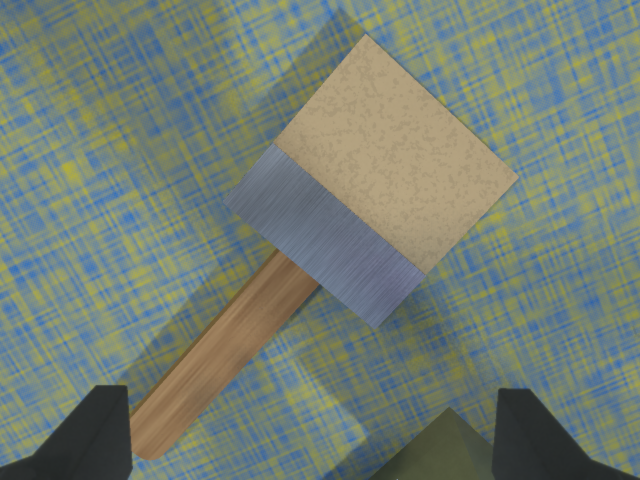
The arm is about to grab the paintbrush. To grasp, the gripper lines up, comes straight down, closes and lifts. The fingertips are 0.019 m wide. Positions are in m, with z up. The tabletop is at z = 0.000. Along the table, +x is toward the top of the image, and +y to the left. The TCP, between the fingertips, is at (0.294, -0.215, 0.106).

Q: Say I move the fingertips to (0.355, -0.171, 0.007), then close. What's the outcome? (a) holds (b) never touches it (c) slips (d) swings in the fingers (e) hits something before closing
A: e
